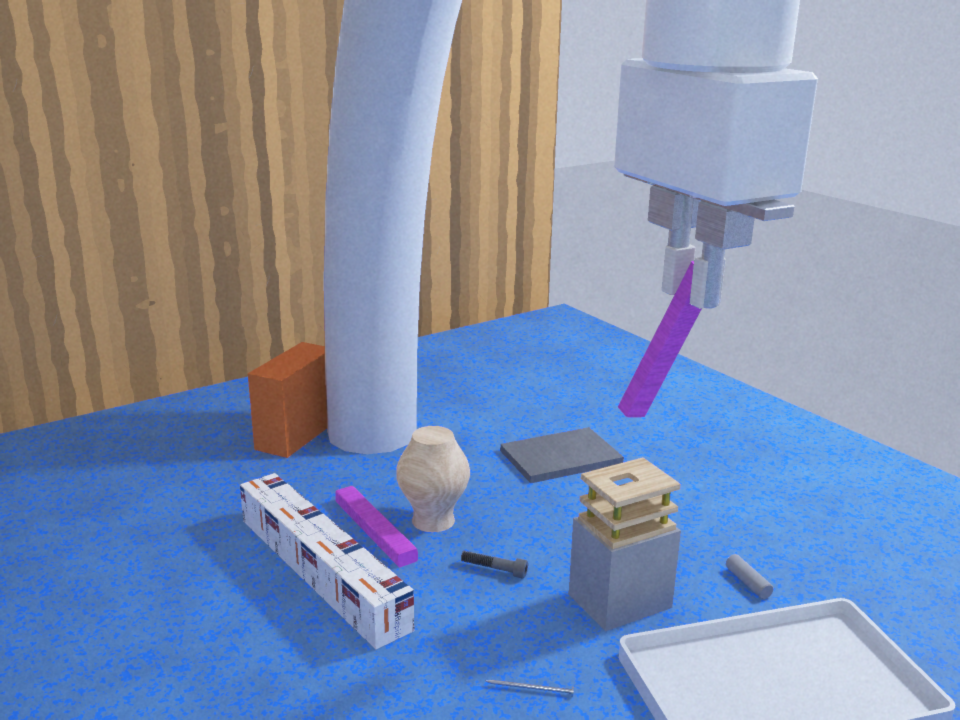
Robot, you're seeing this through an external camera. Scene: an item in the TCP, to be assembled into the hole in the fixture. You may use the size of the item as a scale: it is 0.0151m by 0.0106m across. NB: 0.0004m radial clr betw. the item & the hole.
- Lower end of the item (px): (631, 411)
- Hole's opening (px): (624, 478)
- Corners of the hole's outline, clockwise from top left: (607, 477), (629, 471), (640, 480), (618, 486)
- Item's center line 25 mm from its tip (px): (649, 377)
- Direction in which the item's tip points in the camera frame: [-0.33, 0.81, 0.49]
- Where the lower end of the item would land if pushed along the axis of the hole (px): (625, 479)
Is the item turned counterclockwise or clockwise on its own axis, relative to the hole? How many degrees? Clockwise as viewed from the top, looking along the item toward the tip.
0 deg
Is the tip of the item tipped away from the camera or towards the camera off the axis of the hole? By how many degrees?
4 deg away
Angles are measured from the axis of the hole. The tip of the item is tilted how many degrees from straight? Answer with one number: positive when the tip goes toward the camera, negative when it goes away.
-4°
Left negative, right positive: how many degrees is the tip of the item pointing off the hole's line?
-20°
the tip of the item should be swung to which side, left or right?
right
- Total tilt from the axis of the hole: 20 deg
